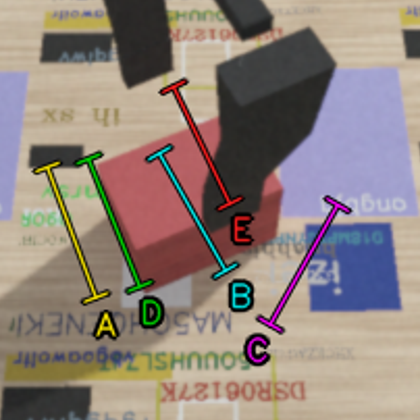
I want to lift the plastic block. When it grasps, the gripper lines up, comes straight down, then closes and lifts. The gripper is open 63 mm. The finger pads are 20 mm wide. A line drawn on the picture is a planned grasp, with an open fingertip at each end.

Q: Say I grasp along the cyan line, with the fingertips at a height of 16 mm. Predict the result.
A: It's held firmly, and lifts cleanly.
